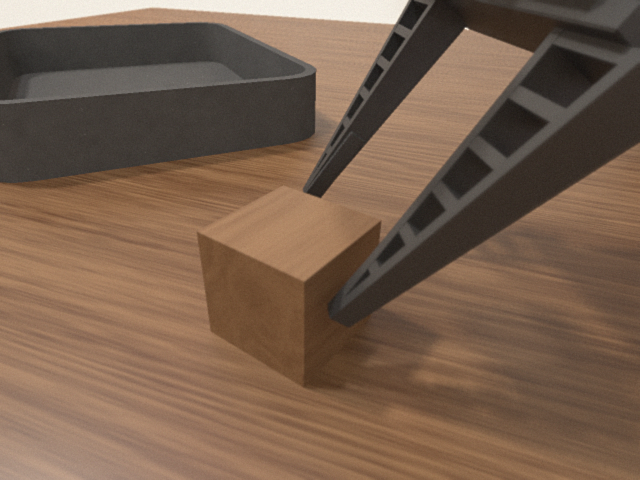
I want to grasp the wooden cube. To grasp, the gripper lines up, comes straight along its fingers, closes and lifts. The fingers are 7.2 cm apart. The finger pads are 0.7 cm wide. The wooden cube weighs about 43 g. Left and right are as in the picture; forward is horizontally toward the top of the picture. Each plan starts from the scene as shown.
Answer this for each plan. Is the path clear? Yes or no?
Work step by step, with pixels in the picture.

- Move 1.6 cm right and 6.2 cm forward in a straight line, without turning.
Path of the gripper's tip: [321, 244] to [354, 175]
Height above the table: 2.4 cm to 2.4 cm
After 0.1 cm, a finger hits the wooden cube at [329, 300].
Answer: No

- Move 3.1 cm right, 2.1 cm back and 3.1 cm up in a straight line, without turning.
Path of the gripper's tip: [321, 244] to [429, 195]
Height above the table: 2.4 cm to 5.5 cm
Nothing is in the way.
Answer: Yes

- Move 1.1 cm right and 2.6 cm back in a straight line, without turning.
Path of the gripper's tip: [321, 244] to [357, 290]
Height above the table: 2.4 cm to 2.4 cm
Nothing is in the way.
Answer: Yes

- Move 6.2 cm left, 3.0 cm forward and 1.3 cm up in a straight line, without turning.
Path of the gripper's tip: [321, 244] to [167, 174]
Height above the table: 2.4 cm to 3.7 cm
After 0.1 cm, a finger hits the wooden cube at [324, 302].
Answer: No

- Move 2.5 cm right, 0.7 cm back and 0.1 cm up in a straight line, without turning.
Path of the gripper's tip: [321, 244] to [392, 254]
Height above the table: 2.4 cm to 2.5 cm
Nothing is in the way.
Answer: Yes
